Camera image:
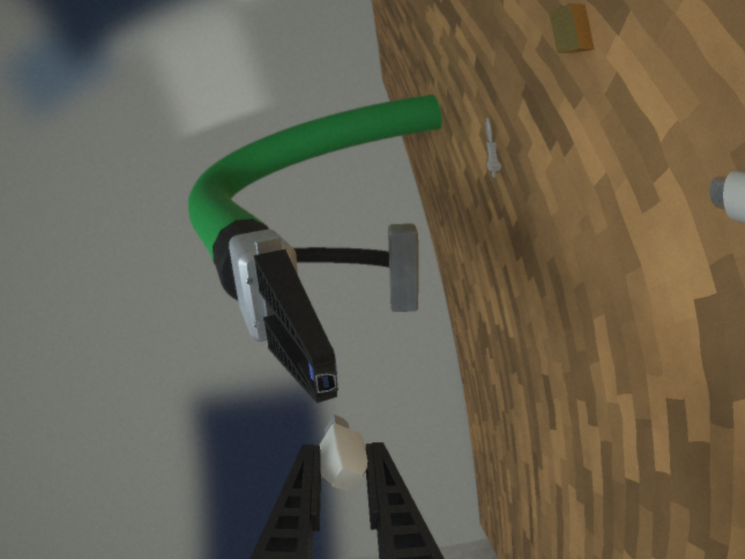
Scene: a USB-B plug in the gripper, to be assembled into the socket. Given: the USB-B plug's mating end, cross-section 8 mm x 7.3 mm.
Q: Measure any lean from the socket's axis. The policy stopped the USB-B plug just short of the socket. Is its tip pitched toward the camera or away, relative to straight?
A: Its tip is pitched away from the camera.

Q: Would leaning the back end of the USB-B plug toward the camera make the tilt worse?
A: Yes

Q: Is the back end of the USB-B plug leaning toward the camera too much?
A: Yes

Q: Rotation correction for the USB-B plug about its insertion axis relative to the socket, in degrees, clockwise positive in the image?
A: -34

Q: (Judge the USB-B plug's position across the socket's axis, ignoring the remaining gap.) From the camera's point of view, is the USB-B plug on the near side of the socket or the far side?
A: The far side.

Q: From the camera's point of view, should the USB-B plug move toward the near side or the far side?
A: Toward the near side.
